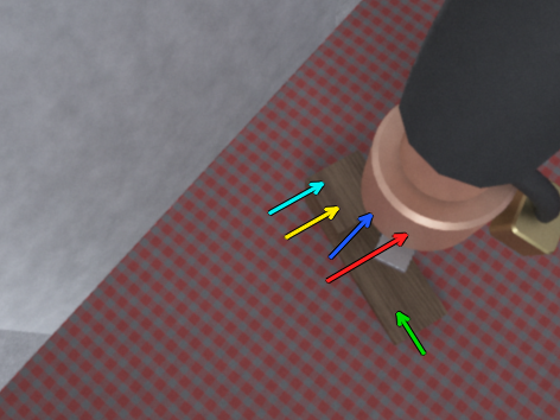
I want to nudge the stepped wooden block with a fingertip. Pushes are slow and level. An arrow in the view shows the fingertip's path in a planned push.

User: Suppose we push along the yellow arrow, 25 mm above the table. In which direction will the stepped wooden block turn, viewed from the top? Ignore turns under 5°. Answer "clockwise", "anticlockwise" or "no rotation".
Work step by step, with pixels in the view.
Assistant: The push goes from (286, 237) to (336, 208).
In the view, it goes mostly right.
The center of mass is at (359, 226).
The push's line passes above the center of mass.
Pushing right, above the center of mass, turns it clockwise.
Answer: clockwise
